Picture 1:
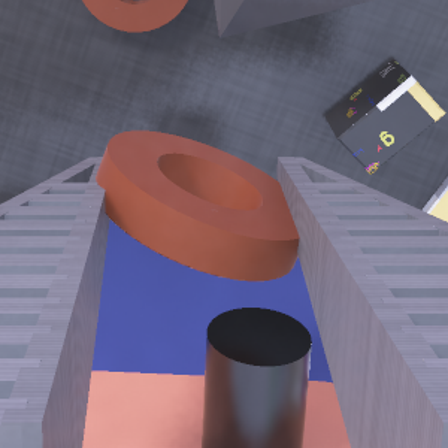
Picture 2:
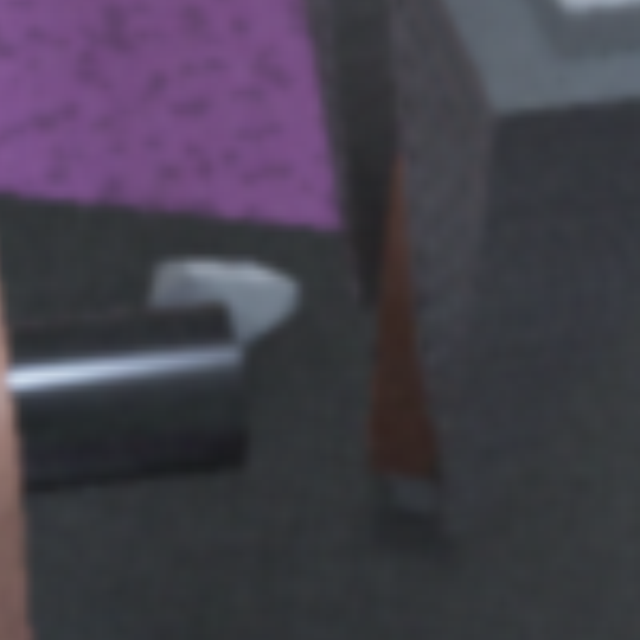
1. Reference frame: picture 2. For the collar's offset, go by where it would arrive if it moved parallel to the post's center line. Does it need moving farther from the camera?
No.
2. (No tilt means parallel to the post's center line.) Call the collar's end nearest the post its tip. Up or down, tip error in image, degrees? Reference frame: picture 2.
Up 13°
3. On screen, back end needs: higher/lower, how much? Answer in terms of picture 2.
Higher, 13°
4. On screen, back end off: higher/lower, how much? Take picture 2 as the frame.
Lower, 13°
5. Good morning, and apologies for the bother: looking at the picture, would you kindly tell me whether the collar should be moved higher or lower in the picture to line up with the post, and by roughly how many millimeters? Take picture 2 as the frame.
Lower, by 6.6 mm
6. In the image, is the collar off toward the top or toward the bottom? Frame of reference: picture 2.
Top
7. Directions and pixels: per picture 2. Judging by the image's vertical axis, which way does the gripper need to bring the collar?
Down
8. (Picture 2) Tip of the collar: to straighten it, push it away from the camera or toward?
Toward
